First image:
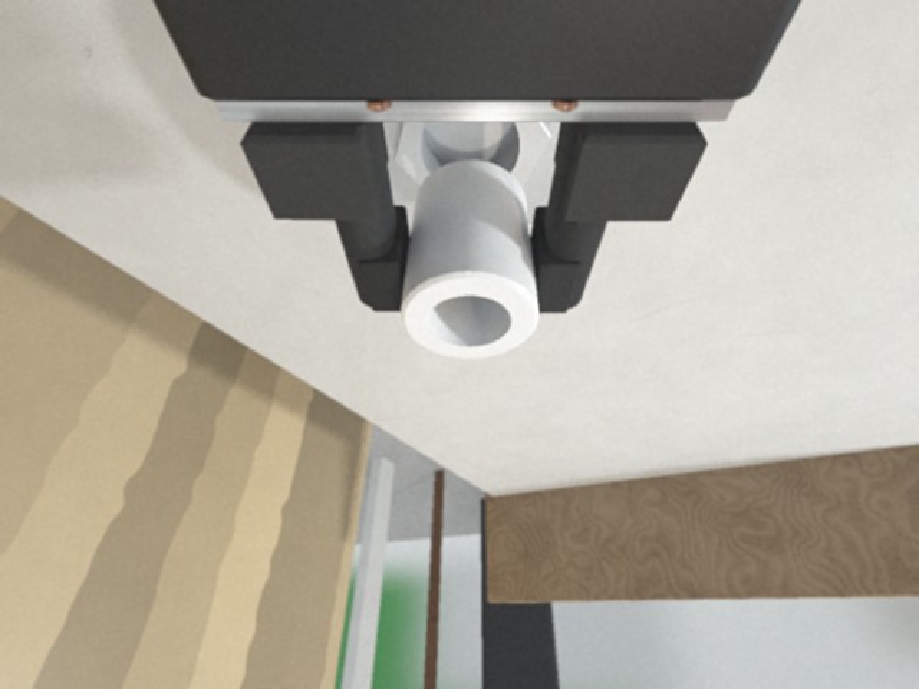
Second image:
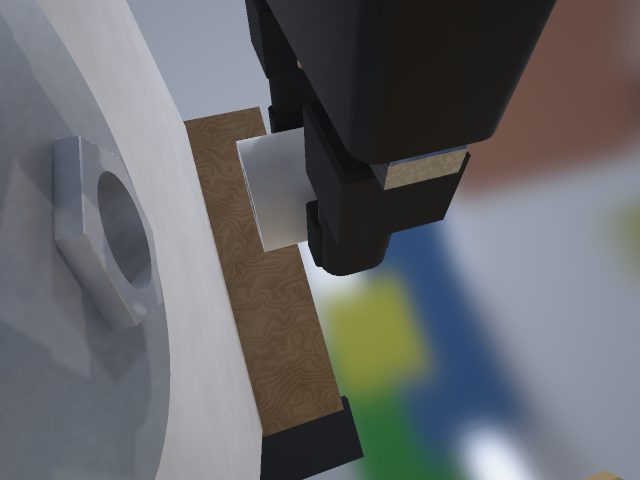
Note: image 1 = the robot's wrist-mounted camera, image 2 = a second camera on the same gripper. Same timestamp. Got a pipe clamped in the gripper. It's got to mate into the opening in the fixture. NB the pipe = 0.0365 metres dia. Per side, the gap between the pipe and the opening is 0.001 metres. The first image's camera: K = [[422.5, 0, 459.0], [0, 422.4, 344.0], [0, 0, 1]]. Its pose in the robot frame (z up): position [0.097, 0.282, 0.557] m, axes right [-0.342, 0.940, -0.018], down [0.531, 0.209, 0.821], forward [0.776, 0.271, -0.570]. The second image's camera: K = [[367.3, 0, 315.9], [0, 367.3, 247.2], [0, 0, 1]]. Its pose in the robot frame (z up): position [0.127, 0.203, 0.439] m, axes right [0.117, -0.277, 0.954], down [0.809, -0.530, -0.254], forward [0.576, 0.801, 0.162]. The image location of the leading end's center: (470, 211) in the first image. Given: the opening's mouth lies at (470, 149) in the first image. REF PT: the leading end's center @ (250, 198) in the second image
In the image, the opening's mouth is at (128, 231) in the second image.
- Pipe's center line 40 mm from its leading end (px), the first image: (469, 304)
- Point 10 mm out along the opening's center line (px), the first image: (469, 164)
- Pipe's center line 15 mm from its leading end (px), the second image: (294, 187)
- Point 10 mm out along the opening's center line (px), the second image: (160, 224)
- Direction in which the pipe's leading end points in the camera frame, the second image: [-0.95, 0.25, -0.16]
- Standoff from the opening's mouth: 39.5 mm
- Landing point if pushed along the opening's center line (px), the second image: (125, 227)
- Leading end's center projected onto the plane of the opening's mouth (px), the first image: (470, 144)
